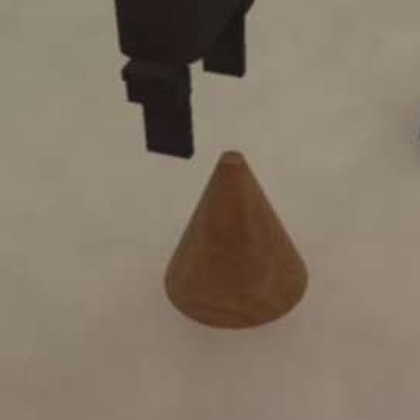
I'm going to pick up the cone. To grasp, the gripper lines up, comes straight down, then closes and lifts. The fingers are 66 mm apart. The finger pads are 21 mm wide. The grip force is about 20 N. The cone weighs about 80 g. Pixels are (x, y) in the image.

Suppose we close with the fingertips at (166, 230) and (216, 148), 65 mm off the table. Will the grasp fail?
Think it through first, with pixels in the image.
Way in: clear.
The fingers overlap it by 13 mm from their tips.
They only catch its edge, so the first finger pushes it aside.
Answer: Yes.
